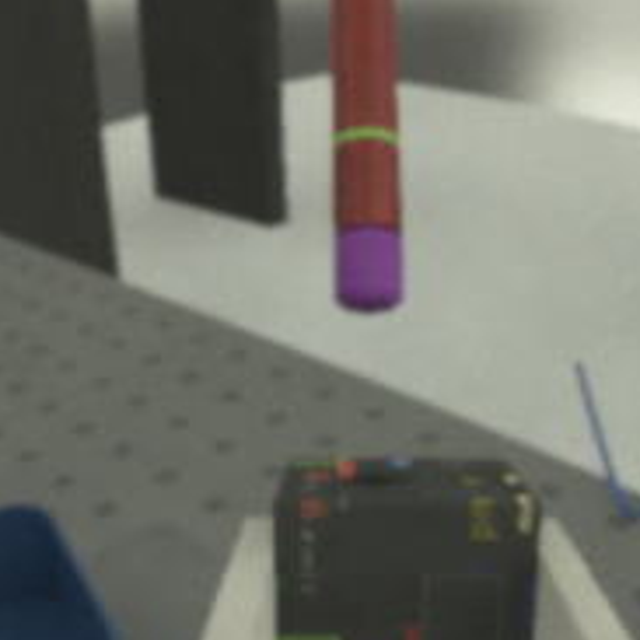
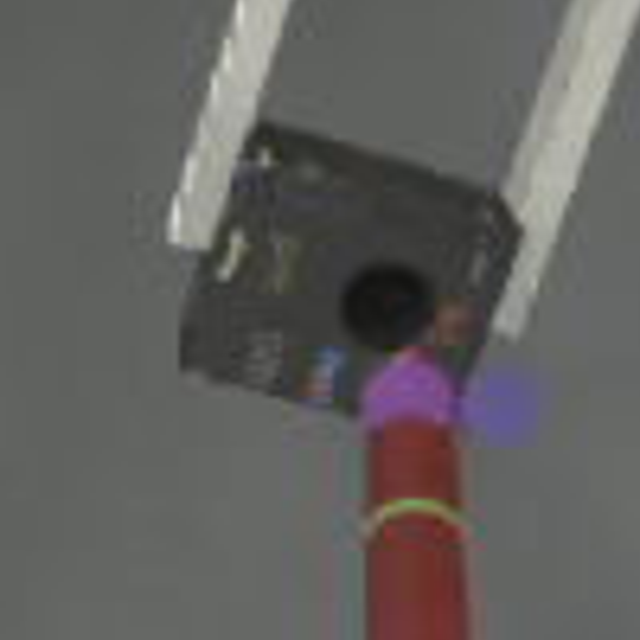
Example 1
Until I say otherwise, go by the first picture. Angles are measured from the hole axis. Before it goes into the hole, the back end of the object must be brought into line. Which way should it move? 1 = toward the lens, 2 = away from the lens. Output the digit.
1
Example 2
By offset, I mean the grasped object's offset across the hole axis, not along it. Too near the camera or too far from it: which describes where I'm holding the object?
Too far from it.
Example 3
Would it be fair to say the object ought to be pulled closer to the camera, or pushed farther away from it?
pulled
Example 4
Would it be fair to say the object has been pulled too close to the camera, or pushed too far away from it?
pushed
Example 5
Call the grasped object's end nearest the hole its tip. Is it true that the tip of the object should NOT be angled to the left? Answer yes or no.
no
